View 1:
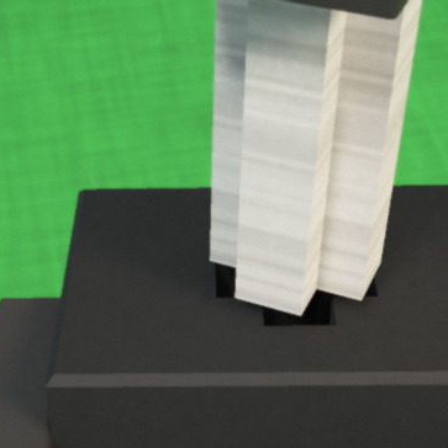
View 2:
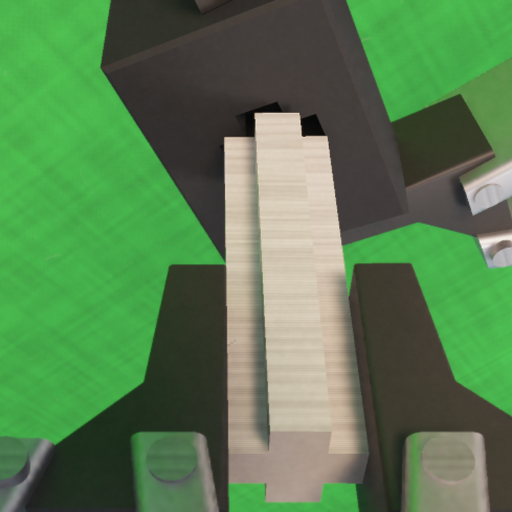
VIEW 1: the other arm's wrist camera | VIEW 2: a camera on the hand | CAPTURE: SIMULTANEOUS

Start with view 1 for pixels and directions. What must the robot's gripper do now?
Twist the gripped cross-shaped piece 23 degrees counterclockwise, as seen from its back end. Then slide it straight in.
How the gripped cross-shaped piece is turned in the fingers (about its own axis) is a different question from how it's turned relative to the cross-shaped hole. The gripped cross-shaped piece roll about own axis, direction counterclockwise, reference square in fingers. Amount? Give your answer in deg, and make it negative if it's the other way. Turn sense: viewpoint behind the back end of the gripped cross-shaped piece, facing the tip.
0
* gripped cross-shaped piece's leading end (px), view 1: (295, 261)
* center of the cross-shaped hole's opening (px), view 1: (294, 276)
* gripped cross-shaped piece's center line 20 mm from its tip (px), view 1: (314, 50)
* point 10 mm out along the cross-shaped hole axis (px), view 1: (300, 179)
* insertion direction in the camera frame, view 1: [0.02, 0.76, 0.64]
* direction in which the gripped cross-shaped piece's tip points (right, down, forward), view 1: [0.00, 0.75, 0.66]
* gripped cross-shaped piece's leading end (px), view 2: (274, 153)
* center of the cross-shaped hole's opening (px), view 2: (274, 145)
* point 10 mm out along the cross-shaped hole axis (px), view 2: (276, 195)
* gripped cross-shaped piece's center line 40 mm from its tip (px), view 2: (291, 389)
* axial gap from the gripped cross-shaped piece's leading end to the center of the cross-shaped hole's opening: 1.6 mm
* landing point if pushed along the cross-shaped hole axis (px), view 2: (274, 146)
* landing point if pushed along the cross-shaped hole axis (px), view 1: (294, 276)
